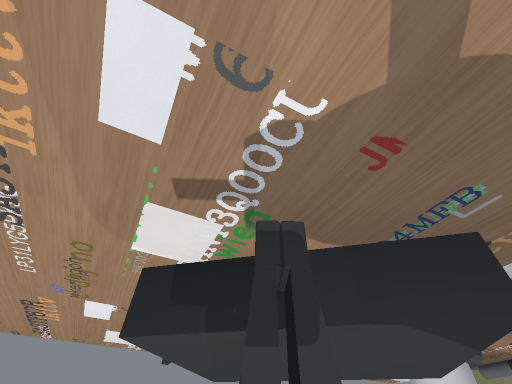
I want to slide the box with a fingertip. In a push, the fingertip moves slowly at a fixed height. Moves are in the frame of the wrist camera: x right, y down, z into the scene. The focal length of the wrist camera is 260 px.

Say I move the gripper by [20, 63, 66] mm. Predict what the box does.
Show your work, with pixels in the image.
The push goes from [278, 234] to [299, 312].
In the image, it goes mostly down.
The center of mass is at [307, 328].
The push's line passes through the center of mass.
Pushing down, through the center of mass, slides it with almost no turn.
Answer: It slides along with almost no turn.
